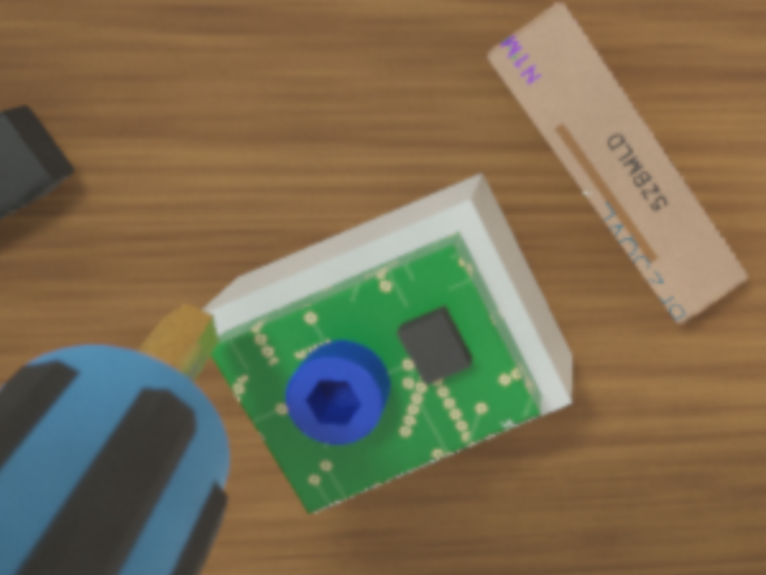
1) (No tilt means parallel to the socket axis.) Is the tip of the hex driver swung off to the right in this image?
No.

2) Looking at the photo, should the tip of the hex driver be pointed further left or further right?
It should be pointed further right.

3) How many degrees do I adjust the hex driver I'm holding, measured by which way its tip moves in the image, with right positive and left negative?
2°

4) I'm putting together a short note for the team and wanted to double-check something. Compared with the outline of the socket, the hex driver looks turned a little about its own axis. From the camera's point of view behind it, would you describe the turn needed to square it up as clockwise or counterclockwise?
Counterclockwise

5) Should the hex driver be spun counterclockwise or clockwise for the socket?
Counterclockwise

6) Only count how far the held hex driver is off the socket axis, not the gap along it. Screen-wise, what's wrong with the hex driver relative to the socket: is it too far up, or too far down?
It's too far up on the screen.

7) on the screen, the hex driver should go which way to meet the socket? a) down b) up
a

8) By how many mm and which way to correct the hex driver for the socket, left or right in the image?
14.2 mm right

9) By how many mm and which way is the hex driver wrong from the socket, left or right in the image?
14.2 mm left

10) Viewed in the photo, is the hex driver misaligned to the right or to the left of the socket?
Left

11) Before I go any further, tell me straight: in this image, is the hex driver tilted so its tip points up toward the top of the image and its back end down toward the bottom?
Yes

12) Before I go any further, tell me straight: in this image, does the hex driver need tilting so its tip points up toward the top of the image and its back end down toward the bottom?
No

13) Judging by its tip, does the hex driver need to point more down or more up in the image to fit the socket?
down
